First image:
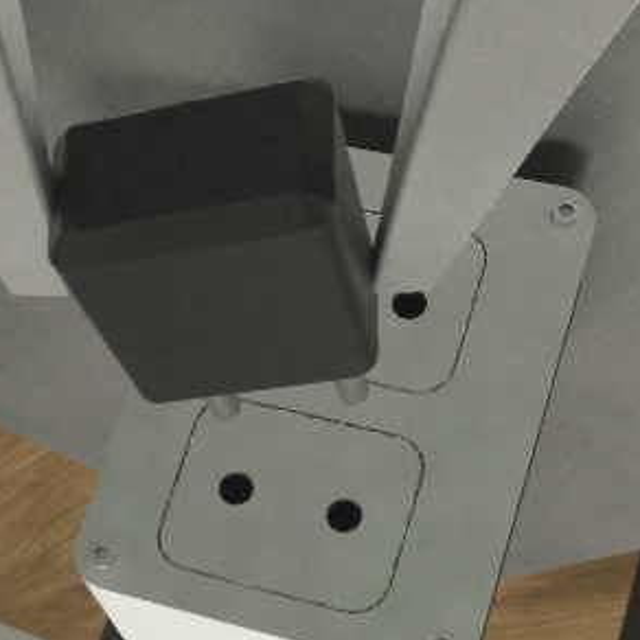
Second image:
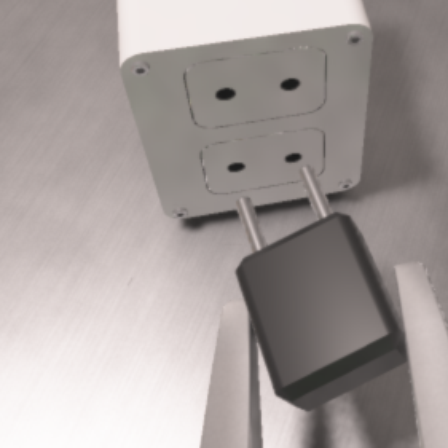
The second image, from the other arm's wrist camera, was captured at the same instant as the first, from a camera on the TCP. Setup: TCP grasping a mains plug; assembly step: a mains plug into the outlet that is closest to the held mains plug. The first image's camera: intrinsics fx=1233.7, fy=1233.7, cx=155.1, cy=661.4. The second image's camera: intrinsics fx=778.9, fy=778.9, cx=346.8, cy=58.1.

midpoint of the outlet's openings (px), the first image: (289, 501)
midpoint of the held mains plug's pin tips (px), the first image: (289, 401)
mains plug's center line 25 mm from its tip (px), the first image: (249, 311)
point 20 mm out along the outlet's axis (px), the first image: (283, 454)
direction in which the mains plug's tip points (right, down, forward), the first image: [0.31, 0.27, 0.91]
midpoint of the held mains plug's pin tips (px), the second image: (273, 184)
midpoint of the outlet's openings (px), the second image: (258, 89)
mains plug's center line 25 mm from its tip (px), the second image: (305, 264)
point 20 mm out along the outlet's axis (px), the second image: (268, 146)
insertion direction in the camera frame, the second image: [-0.21, -0.76, 0.61]
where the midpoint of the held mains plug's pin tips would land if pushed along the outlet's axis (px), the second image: (258, 98)
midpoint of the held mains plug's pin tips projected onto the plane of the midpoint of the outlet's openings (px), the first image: (297, 478)
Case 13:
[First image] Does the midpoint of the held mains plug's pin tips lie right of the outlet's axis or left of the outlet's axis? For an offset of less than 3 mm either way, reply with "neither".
neither
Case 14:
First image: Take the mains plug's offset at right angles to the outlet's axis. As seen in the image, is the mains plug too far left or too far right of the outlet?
Too far right
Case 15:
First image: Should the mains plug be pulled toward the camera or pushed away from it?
pulled
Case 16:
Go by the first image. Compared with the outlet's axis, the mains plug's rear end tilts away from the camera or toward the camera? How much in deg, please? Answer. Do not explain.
3 deg away
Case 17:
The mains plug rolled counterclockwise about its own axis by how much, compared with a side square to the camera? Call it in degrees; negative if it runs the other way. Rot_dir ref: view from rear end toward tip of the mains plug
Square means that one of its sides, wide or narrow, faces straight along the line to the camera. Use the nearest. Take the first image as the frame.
-21
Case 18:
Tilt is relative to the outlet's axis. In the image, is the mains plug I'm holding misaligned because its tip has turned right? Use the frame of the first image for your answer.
Yes
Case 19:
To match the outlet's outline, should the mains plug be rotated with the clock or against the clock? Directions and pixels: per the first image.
with
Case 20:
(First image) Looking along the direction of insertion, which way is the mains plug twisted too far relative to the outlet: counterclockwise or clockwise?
counterclockwise
